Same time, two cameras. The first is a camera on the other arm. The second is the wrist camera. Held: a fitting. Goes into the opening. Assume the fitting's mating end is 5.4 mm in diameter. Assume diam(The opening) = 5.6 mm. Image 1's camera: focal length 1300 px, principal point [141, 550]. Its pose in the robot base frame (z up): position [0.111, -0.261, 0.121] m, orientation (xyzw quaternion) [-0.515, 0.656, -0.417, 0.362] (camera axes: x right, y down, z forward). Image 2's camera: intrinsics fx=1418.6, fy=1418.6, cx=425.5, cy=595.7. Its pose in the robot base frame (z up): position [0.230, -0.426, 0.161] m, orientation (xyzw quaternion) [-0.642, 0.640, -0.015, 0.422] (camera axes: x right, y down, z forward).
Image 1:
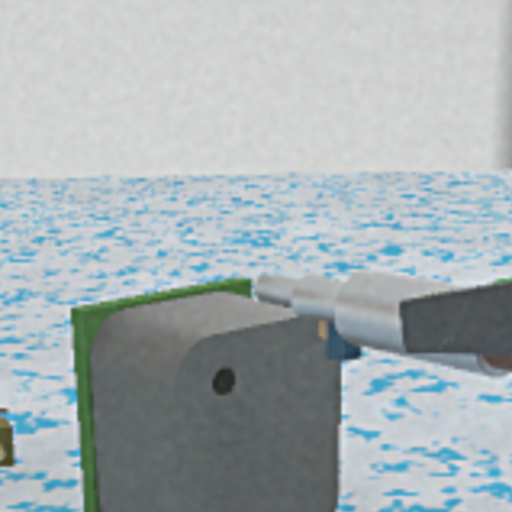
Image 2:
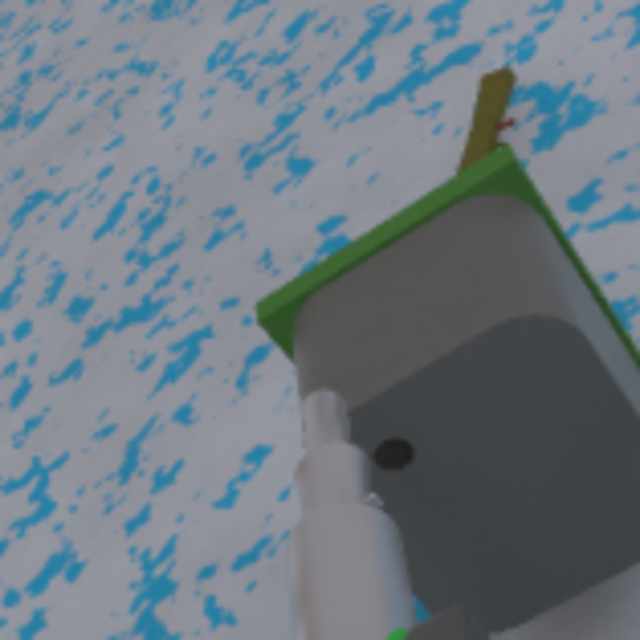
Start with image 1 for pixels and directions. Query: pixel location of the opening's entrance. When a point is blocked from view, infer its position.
[224, 382]
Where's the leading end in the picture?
[264, 287]
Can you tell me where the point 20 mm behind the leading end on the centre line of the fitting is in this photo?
[338, 302]
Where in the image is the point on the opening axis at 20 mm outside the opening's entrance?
[289, 404]
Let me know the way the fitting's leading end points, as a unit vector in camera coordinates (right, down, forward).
[-0.56, -0.28, 0.78]
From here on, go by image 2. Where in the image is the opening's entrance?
[394, 455]
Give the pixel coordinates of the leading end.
[323, 407]
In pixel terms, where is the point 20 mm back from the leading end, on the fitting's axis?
[338, 513]
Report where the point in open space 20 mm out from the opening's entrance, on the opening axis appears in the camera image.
[412, 555]
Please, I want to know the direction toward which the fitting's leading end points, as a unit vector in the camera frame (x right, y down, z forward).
[-0.14, -0.67, 0.73]
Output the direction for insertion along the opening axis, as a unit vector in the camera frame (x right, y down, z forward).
[-0.13, -0.69, 0.71]
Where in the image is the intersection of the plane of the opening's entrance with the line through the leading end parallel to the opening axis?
[315, 352]
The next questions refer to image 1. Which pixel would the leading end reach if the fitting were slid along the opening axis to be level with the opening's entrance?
[226, 278]
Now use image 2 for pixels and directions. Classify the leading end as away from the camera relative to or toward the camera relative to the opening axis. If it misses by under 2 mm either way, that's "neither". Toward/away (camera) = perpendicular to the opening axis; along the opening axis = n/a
toward
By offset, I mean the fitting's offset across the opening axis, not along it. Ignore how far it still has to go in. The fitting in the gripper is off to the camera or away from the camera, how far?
To the camera, 18.4 mm.
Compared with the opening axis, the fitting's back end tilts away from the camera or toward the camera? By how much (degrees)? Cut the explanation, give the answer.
1 degree toward
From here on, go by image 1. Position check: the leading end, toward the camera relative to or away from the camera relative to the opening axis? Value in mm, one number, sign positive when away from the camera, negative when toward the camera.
-6.6
